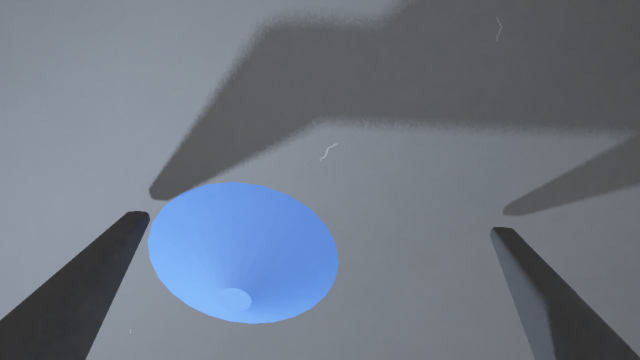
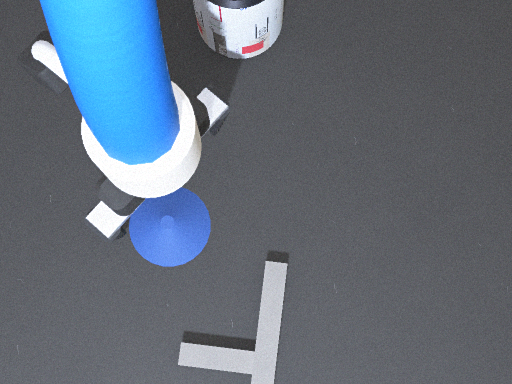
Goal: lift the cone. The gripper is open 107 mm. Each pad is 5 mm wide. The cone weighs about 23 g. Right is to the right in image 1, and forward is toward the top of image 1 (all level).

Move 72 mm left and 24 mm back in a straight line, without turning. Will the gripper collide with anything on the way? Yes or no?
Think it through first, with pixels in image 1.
Path of the gripper's tip: (319, 224) to (112, 274)
Height above the table: 7 mm to 7 mm
After 61 mm, a finger hits the cone at (306, 274).
Answer: Yes
